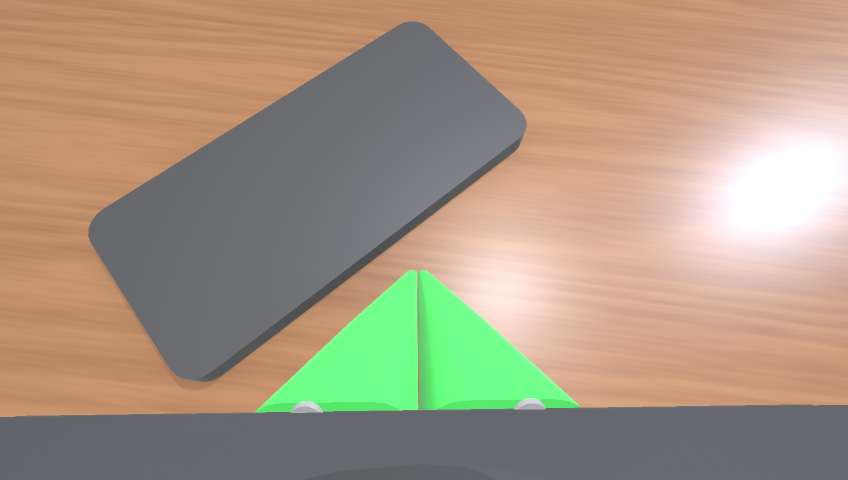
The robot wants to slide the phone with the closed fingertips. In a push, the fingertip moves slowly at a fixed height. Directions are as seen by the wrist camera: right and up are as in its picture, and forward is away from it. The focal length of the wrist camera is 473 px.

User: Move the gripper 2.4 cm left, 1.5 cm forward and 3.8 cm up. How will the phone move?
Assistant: It slides, and turns counterclockwise by about 15° (seen from above).

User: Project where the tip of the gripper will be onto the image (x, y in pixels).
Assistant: (347, 173)

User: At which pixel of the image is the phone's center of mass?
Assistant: (321, 178)

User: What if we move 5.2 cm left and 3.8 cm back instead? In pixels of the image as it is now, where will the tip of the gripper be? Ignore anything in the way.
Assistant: (183, 309)

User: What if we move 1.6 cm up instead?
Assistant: (417, 240)
